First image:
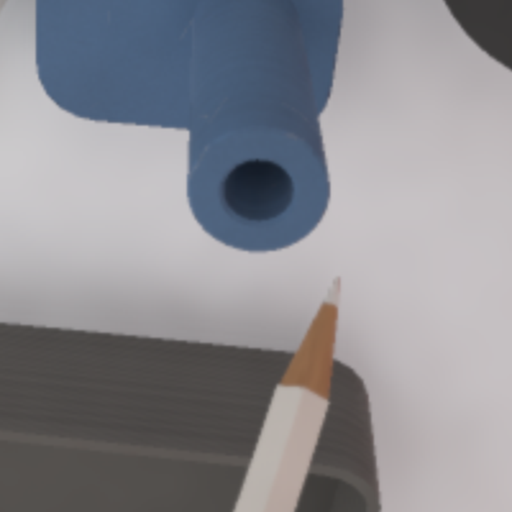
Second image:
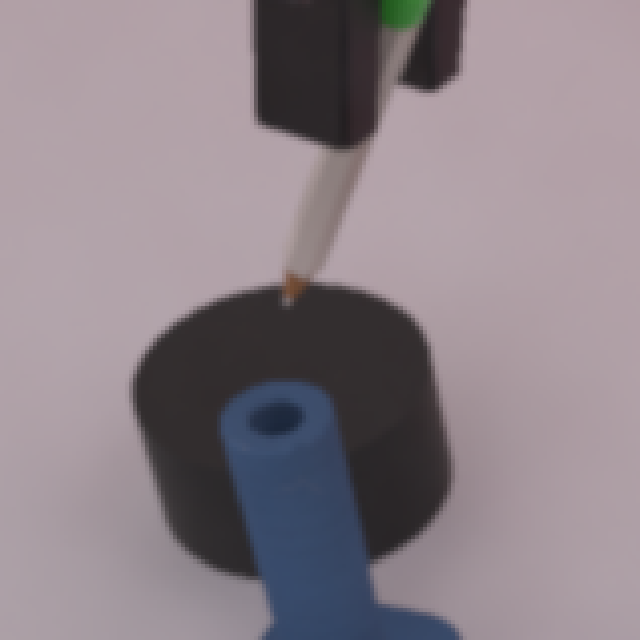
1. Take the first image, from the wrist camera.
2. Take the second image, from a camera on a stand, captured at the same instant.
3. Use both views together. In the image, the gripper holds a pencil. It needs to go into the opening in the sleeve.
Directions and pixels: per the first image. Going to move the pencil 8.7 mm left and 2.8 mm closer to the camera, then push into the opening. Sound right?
Not yet. Swing the pencil's rear end 20° right and 26° closer to the camera, pivoting on its leading end. Then make that move, and slide it straight in.
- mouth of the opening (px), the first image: (258, 192)
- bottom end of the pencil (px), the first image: (338, 278)
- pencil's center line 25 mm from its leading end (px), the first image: (277, 474)
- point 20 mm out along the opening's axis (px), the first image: (263, 282)
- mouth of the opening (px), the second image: (276, 415)
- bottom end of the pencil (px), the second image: (286, 304)
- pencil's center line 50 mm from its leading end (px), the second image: (342, 154)
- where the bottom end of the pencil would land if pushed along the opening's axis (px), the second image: (304, 382)
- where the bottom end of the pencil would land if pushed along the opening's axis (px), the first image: (327, 205)
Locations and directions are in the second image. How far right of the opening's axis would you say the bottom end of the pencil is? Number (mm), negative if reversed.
+5.7
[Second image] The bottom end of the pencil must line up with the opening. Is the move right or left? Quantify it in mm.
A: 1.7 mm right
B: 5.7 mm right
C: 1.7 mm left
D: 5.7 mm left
D
